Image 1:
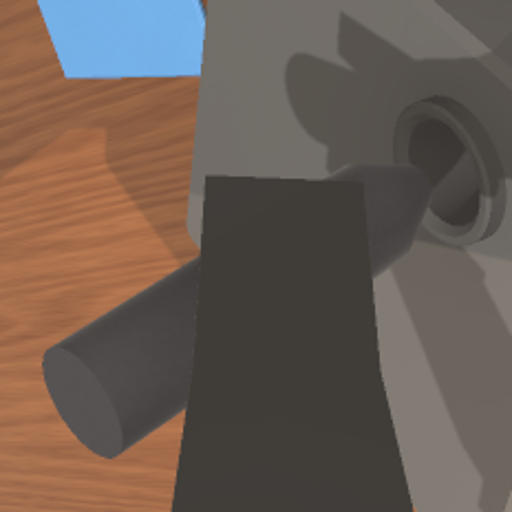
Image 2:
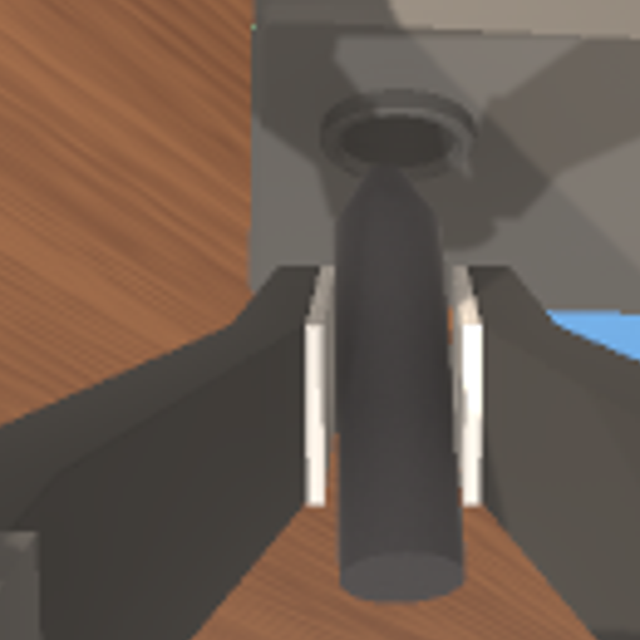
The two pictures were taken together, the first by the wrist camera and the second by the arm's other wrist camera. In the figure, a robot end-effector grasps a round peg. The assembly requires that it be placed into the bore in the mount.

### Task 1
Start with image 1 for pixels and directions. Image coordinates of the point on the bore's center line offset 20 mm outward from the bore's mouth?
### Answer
(293, 232)
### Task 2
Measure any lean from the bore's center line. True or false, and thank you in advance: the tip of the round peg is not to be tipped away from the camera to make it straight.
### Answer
True
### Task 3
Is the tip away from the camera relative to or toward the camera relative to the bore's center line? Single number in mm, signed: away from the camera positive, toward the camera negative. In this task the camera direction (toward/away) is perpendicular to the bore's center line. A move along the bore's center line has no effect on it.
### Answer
-2
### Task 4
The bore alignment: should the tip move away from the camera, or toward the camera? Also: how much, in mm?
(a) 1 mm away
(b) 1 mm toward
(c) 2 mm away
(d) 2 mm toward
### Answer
c
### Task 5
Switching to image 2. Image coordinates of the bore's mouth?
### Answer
(397, 148)
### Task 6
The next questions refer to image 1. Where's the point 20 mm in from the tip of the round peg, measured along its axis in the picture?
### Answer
(287, 268)
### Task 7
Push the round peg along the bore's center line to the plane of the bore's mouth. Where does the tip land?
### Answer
(447, 172)
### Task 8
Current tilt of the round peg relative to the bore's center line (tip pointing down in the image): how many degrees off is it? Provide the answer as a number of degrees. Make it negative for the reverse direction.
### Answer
-9
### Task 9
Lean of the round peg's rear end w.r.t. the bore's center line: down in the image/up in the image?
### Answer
Down
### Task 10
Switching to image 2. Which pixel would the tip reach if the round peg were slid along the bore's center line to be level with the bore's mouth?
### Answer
(384, 142)
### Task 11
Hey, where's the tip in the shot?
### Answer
(384, 179)
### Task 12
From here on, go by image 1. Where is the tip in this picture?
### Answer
(414, 185)
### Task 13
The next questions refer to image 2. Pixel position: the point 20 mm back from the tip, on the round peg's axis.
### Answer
(391, 331)
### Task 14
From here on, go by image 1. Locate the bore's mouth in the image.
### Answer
(437, 175)
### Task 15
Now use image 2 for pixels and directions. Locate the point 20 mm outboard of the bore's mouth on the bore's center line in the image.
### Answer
(397, 311)
